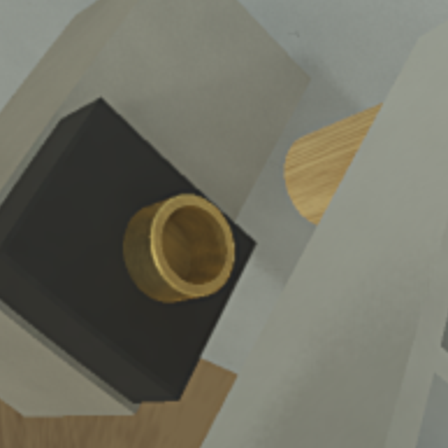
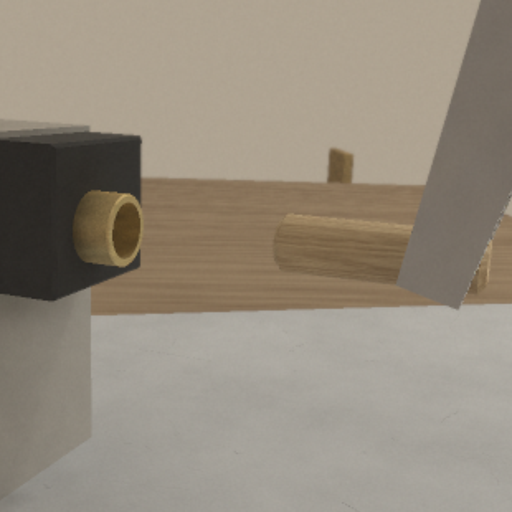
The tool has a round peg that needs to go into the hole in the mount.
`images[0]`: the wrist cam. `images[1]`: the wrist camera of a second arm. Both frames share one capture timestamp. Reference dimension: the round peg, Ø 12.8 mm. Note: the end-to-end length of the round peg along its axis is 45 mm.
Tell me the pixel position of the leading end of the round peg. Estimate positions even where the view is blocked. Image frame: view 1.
(315, 183)
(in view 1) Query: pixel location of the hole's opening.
(194, 244)
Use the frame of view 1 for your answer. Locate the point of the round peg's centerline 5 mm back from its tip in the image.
(339, 174)
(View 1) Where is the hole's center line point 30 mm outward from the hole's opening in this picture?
(314, 211)
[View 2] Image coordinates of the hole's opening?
(126, 230)
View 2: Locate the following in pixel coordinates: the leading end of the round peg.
(279, 242)
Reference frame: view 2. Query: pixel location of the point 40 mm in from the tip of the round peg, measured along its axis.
(464, 262)
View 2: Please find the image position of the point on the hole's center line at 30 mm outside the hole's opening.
(249, 245)
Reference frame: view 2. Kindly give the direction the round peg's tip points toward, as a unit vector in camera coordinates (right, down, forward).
[-0.95, -0.12, 0.29]
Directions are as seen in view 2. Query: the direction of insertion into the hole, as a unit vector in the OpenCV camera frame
[-0.94, -0.13, 0.32]
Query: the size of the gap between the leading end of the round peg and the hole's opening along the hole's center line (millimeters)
35 mm
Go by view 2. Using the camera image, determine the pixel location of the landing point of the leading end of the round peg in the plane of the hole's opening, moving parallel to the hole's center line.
(137, 226)
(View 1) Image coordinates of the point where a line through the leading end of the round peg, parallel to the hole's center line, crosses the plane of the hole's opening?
(172, 227)
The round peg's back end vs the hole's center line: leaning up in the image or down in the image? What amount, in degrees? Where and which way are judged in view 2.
0 degrees
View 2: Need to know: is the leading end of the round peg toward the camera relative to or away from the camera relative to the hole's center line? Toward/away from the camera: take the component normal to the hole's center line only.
away
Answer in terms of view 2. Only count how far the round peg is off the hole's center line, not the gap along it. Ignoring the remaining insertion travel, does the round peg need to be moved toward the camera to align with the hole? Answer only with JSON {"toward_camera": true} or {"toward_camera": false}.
{"toward_camera": true}
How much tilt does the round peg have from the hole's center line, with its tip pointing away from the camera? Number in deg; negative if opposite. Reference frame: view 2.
-2
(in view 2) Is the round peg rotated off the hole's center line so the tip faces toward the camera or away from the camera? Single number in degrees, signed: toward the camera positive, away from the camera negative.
2
